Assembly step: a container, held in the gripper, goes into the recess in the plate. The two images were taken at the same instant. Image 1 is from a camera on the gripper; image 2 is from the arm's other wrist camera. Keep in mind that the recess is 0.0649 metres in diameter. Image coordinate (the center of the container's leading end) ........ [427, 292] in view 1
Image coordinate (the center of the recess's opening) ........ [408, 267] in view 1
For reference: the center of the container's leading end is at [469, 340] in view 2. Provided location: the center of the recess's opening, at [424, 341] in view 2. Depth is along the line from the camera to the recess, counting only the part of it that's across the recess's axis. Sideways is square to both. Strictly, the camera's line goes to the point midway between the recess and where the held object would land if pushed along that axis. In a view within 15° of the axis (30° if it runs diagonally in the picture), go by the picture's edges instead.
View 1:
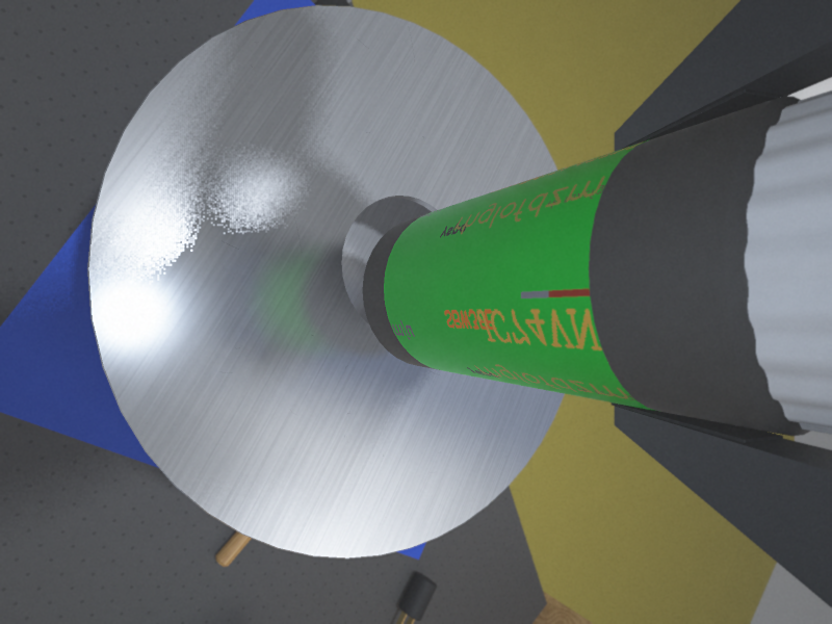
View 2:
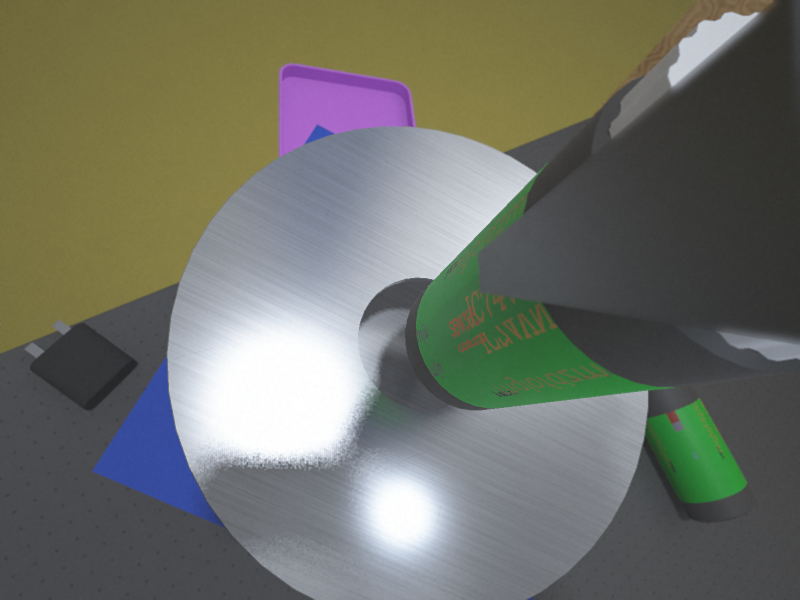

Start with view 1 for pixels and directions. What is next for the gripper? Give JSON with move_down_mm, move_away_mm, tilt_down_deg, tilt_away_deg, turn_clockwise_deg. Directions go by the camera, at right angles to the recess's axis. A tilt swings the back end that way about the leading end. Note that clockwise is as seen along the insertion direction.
{"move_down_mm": -11.6, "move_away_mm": 7.3, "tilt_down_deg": 0, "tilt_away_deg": 0, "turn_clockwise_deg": 0}
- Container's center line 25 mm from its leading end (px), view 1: [465, 290]
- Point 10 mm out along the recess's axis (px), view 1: [420, 265]
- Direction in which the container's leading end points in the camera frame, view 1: [-0.53, 0.00, 0.85]
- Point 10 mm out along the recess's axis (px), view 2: [430, 336]
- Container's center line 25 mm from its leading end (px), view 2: [495, 327]
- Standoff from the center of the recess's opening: 24 mm
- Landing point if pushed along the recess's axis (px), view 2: [450, 350]
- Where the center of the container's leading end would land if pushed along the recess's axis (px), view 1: [397, 294]
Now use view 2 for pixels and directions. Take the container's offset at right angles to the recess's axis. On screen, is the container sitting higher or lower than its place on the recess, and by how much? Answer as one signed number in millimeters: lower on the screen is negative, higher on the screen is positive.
-10 mm
